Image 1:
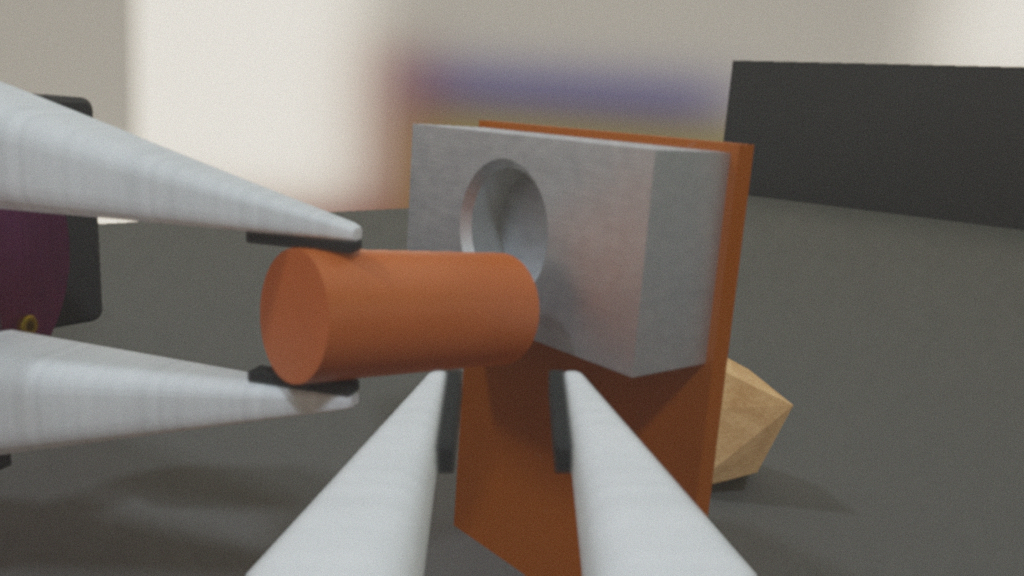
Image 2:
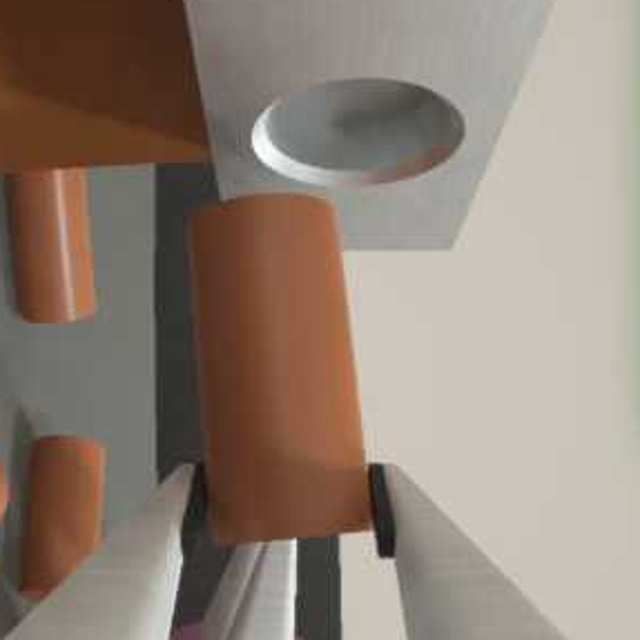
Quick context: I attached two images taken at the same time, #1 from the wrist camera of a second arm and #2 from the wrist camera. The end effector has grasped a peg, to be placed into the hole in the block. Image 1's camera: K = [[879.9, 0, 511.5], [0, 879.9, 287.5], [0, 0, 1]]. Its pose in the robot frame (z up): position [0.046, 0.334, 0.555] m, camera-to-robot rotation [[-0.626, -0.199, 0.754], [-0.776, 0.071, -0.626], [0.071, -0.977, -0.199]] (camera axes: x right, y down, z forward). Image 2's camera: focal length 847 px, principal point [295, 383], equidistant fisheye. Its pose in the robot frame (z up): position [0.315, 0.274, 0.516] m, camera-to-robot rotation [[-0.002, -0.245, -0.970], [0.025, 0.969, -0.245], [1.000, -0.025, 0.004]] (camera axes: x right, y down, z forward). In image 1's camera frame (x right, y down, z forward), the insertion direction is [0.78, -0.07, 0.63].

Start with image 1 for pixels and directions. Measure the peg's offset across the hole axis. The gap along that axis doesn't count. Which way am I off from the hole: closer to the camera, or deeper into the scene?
Closer to the camera.
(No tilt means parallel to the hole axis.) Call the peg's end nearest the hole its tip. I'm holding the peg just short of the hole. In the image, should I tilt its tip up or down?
Up
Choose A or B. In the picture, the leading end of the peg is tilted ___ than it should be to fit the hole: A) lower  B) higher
A
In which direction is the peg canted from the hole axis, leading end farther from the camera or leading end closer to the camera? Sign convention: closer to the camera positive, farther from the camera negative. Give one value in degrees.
-4.7
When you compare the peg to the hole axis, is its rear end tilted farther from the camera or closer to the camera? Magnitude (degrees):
Closer, 4.7°
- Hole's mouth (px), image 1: [501, 230]
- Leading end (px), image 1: [499, 308]
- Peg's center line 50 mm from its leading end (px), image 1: [293, 316]
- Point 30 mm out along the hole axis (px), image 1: [388, 234]
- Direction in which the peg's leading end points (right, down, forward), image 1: [0.73, -0.01, 0.69]
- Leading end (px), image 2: [262, 222]
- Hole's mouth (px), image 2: [358, 138]
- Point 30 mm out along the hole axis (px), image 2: [370, 324]
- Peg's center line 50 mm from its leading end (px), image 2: [293, 538]
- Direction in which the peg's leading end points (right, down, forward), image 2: [-0.10, -0.98, 0.18]
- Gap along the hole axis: 8.5 mm
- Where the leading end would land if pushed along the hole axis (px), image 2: [261, 176]
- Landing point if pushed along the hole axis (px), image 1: [529, 305]
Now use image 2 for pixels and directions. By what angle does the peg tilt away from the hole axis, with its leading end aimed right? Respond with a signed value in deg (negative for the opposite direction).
-4.2
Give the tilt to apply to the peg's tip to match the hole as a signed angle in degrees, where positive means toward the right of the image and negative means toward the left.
+4.2°
